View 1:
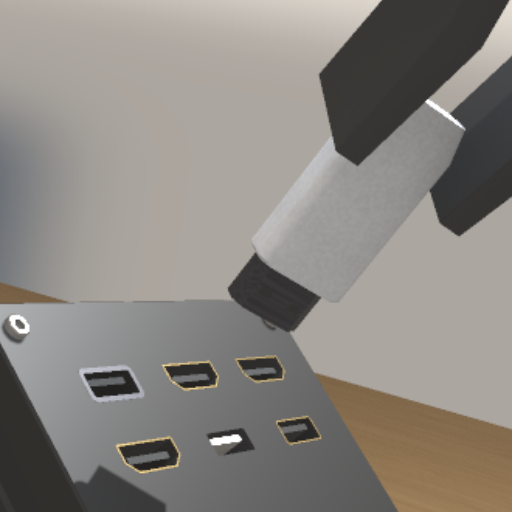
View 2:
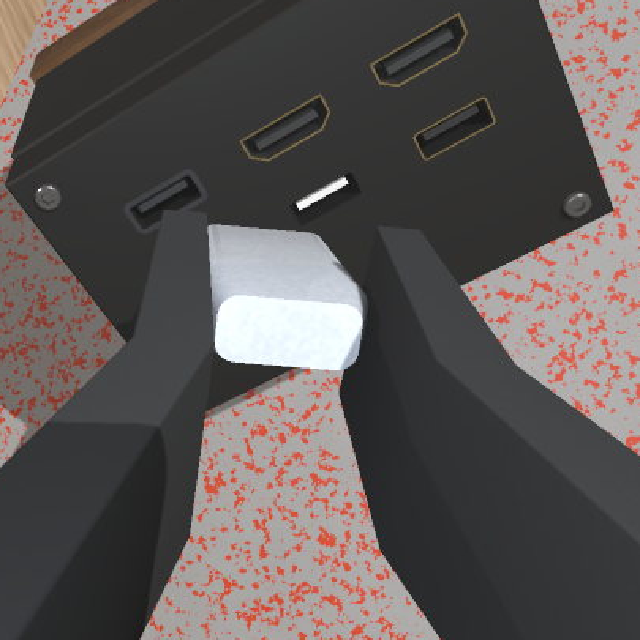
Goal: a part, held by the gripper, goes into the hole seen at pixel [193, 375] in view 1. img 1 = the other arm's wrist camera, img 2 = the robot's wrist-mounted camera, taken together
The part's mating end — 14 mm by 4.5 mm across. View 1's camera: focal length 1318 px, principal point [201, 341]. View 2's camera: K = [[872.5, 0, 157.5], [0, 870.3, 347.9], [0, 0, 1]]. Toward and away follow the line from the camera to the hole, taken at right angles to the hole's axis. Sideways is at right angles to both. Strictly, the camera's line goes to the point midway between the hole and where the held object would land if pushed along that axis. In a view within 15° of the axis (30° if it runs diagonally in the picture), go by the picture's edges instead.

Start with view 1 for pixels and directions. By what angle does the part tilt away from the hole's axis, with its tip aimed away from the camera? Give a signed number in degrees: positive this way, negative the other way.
-11
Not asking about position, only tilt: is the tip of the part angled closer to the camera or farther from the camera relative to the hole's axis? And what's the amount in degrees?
closer, 11°
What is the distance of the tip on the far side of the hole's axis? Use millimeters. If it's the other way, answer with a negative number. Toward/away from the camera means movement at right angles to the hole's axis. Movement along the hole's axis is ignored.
-12
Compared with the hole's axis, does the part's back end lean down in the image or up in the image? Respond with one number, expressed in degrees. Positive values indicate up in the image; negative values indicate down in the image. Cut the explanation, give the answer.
11
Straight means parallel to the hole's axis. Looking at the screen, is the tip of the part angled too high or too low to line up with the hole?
Too low
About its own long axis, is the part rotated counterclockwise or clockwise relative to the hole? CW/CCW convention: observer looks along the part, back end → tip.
clockwise
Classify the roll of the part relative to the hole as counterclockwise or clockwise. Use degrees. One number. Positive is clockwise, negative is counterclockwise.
36
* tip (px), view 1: [261, 313]
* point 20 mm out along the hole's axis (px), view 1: [266, 314]
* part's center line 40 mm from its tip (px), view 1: [409, 126]
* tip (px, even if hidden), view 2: [253, 245]
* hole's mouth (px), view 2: [287, 131]
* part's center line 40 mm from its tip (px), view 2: [283, 320]
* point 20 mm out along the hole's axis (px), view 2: [305, 177]
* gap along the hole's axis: 25 mm
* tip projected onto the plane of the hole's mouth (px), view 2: [238, 180]
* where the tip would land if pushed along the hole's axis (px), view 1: [165, 394]
